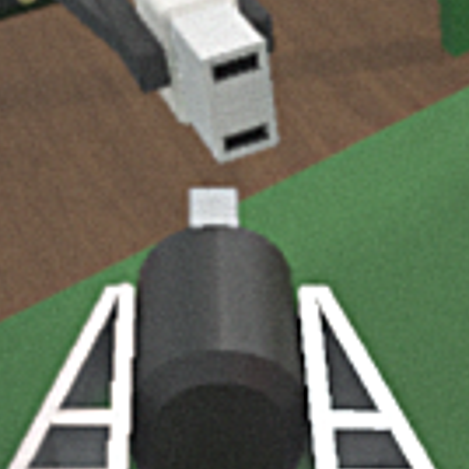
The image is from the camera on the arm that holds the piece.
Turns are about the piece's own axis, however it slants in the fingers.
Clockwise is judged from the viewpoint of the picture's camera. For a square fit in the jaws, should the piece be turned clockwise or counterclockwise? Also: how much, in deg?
0.0°

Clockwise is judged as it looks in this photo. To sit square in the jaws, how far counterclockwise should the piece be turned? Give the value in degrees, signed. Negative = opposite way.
0.0
